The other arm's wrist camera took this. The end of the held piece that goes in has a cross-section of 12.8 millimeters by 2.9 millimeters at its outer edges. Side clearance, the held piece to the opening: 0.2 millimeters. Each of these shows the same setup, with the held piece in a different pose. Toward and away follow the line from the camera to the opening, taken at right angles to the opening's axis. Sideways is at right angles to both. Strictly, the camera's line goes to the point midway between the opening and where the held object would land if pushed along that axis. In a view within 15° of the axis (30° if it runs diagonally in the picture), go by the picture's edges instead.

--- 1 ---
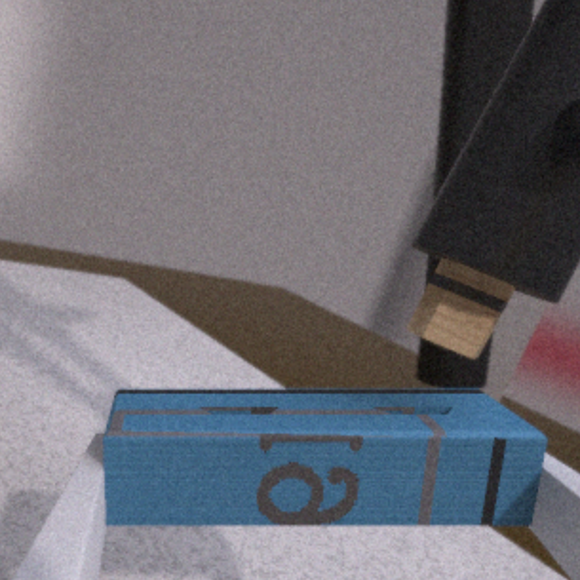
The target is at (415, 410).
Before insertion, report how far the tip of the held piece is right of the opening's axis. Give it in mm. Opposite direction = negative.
3.0

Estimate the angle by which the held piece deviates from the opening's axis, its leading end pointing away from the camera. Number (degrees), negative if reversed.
-11

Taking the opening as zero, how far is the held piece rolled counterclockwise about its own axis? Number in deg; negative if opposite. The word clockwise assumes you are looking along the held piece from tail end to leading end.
-5

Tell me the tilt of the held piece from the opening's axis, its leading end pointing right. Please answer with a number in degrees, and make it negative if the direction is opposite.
-19

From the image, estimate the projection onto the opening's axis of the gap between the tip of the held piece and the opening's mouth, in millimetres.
11.1 mm

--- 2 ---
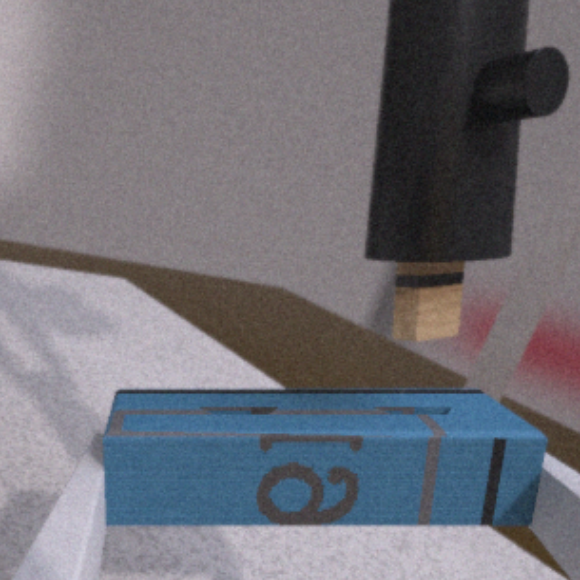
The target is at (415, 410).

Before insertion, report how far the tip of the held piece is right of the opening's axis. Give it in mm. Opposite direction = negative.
0.8

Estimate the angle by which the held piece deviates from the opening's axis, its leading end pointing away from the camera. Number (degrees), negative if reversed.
-1

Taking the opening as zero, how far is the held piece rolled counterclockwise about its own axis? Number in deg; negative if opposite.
24

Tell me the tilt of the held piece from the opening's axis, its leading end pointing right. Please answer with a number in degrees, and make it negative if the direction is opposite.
2

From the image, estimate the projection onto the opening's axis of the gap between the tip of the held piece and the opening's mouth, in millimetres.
13.2 mm

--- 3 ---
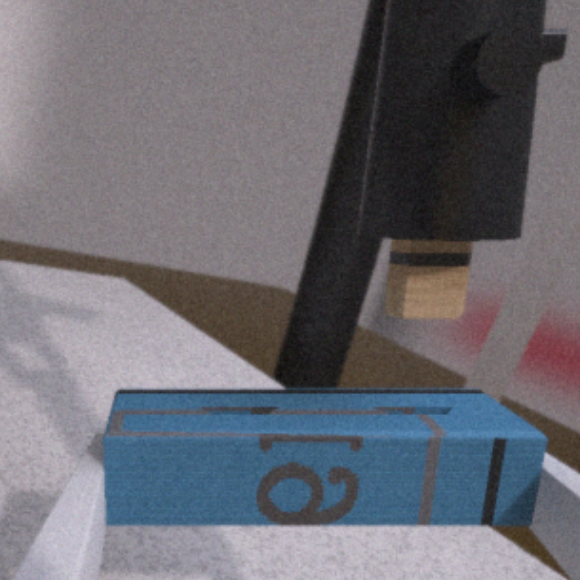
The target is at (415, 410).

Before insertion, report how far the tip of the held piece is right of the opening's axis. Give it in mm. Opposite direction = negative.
0.0

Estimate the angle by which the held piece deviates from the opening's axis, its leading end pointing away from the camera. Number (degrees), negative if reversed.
0

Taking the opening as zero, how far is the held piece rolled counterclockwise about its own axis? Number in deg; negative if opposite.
0

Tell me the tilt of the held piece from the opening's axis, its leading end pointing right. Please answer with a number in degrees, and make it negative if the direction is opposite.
0

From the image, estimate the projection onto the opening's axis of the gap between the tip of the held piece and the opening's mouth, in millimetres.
16.1 mm

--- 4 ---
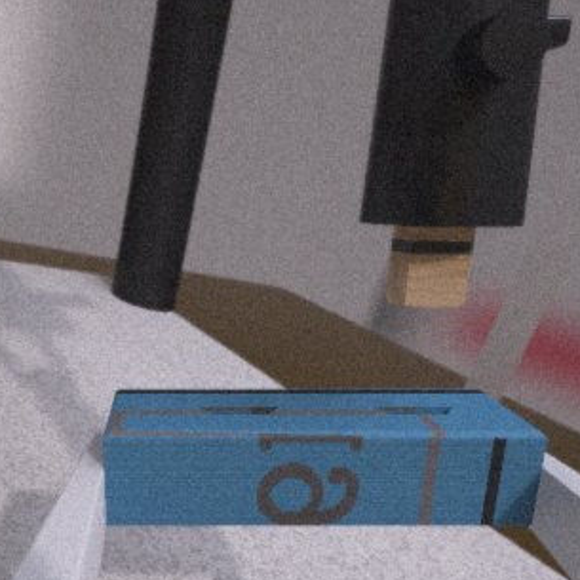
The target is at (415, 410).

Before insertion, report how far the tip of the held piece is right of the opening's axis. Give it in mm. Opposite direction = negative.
0.0

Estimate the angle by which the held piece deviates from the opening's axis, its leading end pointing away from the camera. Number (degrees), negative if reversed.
0

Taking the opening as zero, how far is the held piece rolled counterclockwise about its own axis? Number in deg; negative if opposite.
0

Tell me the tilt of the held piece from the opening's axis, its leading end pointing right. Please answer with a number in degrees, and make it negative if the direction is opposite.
0

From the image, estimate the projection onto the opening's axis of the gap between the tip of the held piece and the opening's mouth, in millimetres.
18.0 mm

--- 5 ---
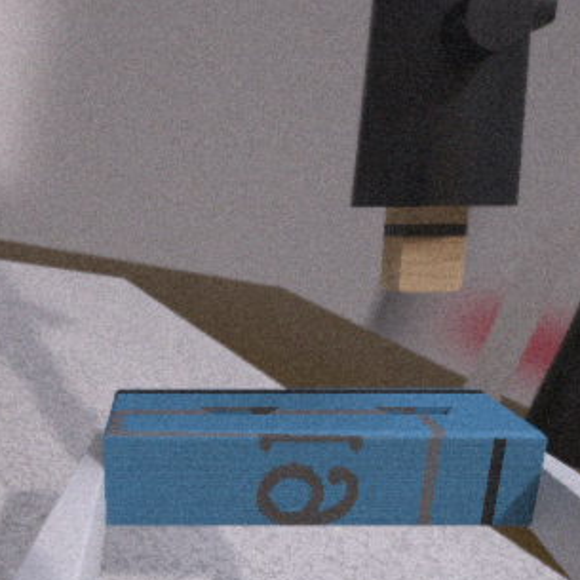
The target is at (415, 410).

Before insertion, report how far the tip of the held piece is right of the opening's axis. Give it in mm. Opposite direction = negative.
-0.9

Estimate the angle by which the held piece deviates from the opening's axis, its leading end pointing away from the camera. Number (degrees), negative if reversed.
-2

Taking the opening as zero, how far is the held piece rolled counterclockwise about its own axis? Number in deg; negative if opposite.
0

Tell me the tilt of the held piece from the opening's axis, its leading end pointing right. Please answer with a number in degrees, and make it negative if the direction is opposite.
1

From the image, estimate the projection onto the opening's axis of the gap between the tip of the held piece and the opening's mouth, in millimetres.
20.5 mm

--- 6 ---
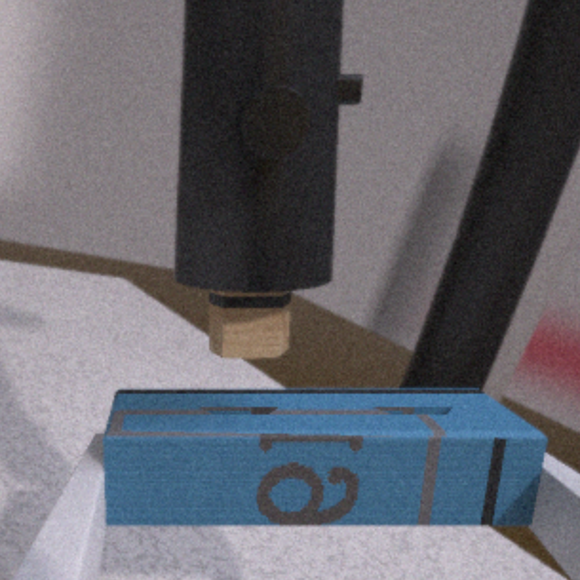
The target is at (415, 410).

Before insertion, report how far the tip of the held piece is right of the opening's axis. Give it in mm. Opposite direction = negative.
-26.9

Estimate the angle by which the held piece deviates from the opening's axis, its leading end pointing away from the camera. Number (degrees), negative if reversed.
5

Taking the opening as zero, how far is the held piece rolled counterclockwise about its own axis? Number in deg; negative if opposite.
0

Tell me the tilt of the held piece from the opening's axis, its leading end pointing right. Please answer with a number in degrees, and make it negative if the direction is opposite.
-1

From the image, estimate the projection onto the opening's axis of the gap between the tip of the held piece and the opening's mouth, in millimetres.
10.1 mm
